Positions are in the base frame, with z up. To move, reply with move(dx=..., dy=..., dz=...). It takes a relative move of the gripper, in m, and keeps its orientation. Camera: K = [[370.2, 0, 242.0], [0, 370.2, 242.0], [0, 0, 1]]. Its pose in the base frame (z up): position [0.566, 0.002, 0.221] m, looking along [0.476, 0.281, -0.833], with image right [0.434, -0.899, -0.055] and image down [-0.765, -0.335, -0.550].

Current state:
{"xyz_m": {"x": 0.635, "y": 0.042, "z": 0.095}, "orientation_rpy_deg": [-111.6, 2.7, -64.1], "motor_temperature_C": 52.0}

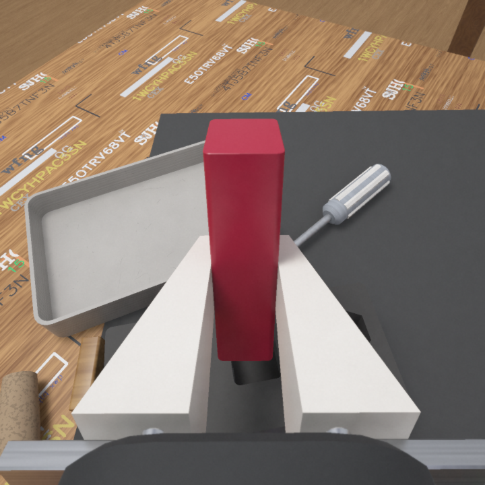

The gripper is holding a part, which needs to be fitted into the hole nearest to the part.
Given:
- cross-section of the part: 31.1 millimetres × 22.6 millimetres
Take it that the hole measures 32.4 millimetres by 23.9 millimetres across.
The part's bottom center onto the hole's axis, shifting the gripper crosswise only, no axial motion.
move(dx=0.002, dy=-0.002, dz=0.000)

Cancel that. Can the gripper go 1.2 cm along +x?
move(dx=0.012, dy=0.000, dz=0.000)
